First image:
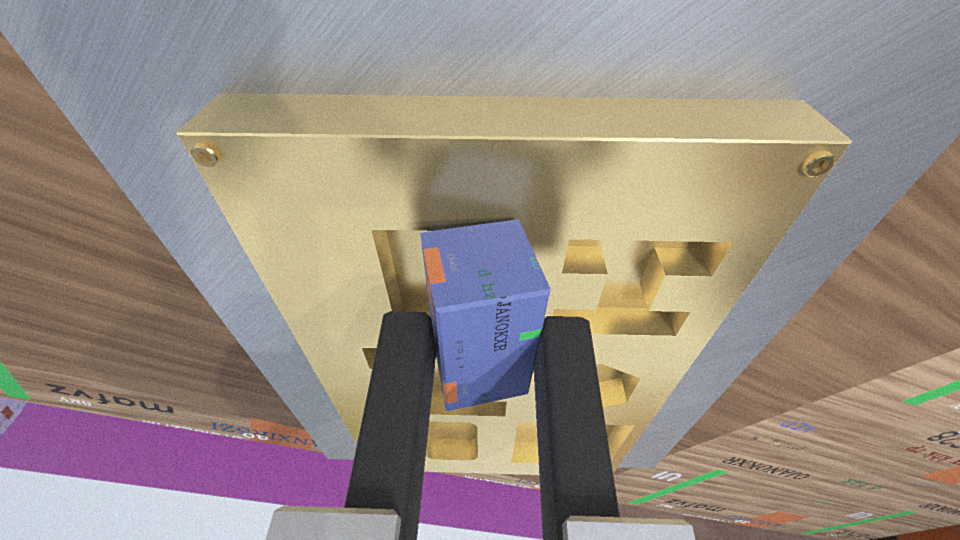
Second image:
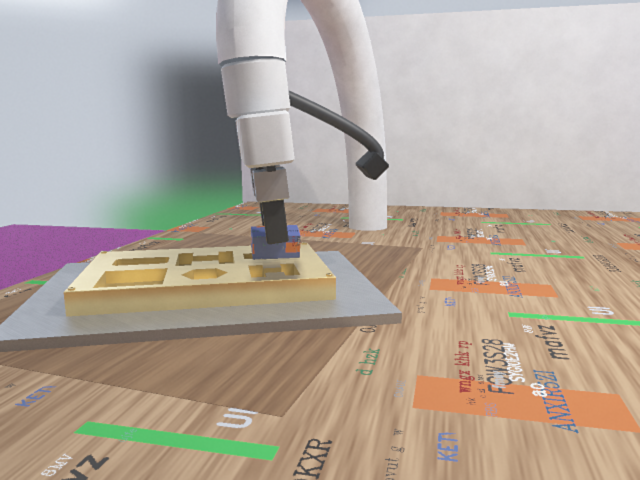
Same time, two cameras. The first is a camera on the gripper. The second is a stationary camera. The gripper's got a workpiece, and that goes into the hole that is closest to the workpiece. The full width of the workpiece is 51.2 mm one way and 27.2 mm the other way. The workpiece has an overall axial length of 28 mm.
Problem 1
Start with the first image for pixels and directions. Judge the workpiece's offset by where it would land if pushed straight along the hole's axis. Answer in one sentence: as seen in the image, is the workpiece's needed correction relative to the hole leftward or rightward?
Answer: Its needed correction is leftward.

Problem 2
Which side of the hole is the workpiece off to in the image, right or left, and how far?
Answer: Right, 13.6 mm

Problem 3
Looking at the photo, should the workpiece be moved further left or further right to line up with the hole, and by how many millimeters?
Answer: Further left, 13.6 mm

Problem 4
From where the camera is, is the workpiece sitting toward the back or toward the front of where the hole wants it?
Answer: front

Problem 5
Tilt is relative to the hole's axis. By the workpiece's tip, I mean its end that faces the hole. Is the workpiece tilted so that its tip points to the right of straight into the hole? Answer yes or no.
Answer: no

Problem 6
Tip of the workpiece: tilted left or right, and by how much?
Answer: Left by 14°

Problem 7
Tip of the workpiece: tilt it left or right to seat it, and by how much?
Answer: Right by 14°
